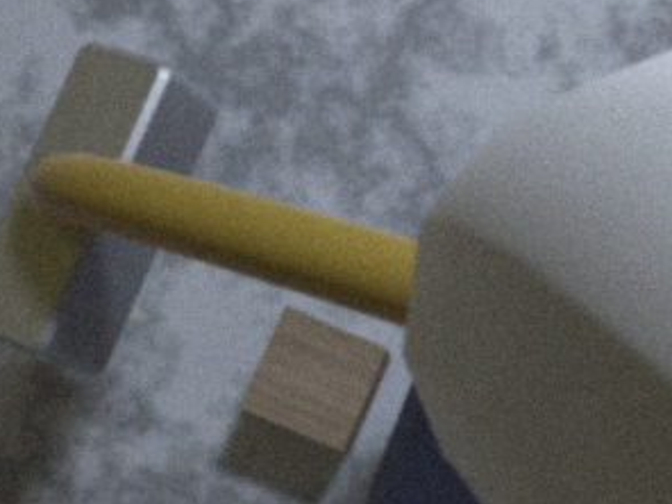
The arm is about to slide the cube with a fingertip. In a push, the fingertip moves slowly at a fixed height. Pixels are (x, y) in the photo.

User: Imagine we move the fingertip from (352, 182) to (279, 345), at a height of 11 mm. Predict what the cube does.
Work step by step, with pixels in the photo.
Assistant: In the photo, it goes mostly down.
The center of mass is at (318, 382).
The push's line passes left of the center of mass.
Pushing down, left of the center of mass, turns it counterclockwise.
Answer: It slides, and turns counterclockwise by about 25° (seen from above).
